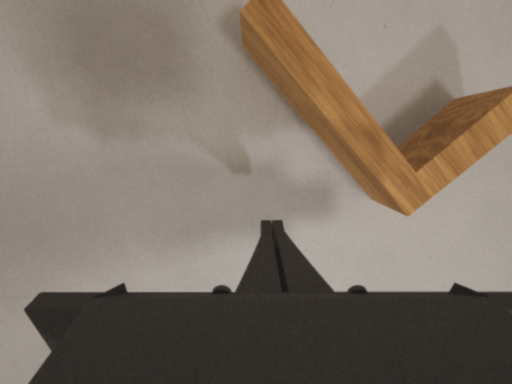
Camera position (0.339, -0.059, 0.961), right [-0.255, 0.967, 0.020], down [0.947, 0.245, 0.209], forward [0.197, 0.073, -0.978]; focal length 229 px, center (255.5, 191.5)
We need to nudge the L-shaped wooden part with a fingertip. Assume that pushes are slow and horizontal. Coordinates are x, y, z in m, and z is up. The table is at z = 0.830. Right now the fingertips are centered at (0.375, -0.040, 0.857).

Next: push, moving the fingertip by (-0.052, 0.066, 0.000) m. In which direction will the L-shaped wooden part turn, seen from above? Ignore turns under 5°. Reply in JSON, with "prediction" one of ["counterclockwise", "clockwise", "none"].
{"prediction": "counterclockwise"}

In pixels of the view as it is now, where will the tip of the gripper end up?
(440, 156)

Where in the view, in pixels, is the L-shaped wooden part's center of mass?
(369, 125)
